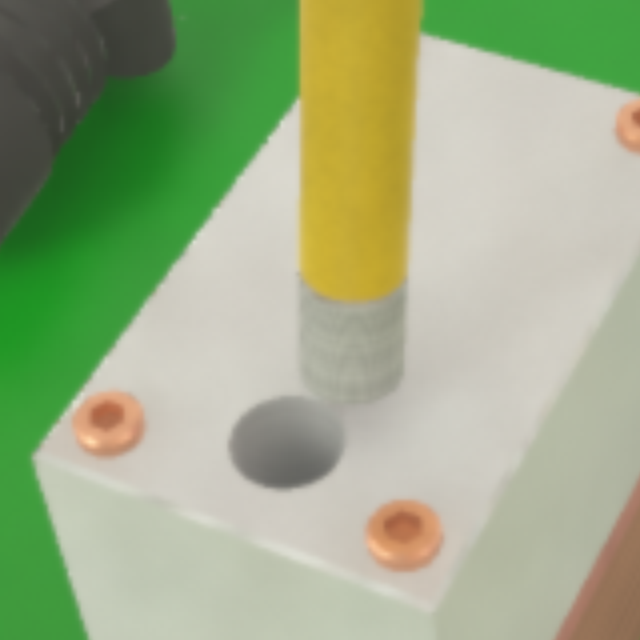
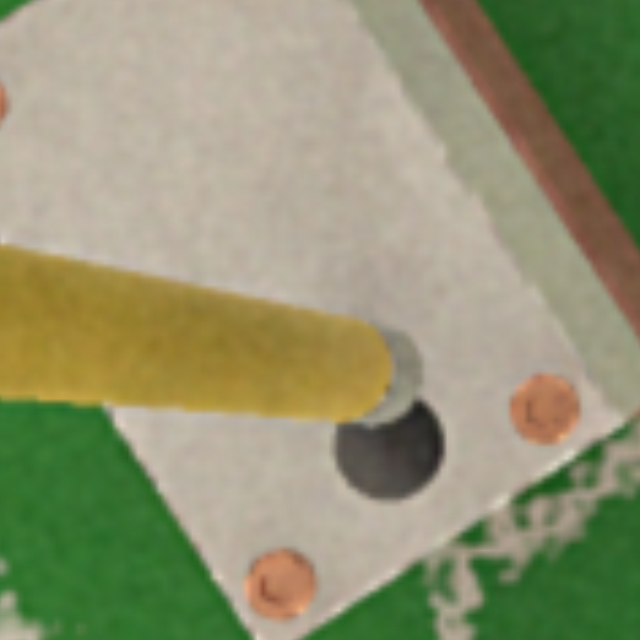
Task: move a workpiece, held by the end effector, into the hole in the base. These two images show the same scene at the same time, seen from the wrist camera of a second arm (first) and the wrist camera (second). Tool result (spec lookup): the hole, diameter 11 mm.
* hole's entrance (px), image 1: [287, 442]
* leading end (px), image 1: [350, 375]
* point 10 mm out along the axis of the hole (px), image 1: [275, 373]
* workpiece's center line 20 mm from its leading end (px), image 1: [355, 208]
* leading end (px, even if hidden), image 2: [376, 374]
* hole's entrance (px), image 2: [389, 445]
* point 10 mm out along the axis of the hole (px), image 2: [368, 459]
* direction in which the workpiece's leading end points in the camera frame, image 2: [0.06, 0.18, 0.98]
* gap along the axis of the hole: 4 mm
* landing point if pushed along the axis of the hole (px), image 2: [385, 369]
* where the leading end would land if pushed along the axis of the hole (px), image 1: [354, 405]
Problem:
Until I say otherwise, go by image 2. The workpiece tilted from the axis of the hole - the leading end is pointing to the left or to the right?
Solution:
right
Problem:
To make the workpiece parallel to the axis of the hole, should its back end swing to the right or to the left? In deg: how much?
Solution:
right, 3°
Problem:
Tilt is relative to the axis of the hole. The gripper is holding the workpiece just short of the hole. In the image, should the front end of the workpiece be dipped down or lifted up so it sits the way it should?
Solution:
up
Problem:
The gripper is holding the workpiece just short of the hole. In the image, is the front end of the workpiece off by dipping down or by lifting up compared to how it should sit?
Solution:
down
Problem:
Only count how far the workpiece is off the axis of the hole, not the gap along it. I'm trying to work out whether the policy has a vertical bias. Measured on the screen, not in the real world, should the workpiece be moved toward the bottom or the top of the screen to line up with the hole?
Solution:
Bottom
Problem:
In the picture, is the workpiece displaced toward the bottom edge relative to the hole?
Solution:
No
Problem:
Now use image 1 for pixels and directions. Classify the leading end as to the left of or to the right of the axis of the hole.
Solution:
right
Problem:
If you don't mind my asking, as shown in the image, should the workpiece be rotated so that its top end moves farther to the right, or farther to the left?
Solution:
Its top end should move 6° farther to the left.
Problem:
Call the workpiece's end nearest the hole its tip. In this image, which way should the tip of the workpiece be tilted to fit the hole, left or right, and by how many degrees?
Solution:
Right, 6 degrees
